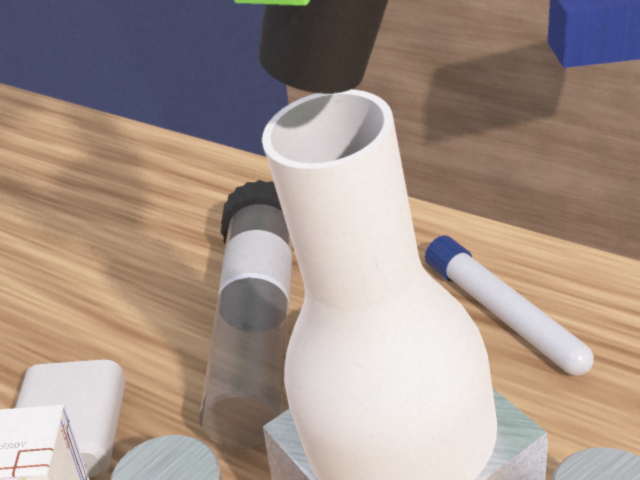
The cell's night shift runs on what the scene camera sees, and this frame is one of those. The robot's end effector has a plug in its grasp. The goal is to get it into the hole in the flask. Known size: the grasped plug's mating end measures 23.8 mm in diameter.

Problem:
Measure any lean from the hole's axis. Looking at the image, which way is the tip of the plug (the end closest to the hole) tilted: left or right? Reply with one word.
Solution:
left

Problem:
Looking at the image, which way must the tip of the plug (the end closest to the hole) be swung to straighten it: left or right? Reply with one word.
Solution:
right
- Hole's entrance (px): (326, 127)
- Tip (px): (311, 63)
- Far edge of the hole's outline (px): (319, 96)
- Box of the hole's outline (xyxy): [270, 94, 384, 163]
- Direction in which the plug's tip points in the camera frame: [-0.20, 0.75, 0.63]
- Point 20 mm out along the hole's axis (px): (307, 45)
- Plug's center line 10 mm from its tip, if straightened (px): (300, 20)
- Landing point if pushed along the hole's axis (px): (326, 127)
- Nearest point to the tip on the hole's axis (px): (311, 63)
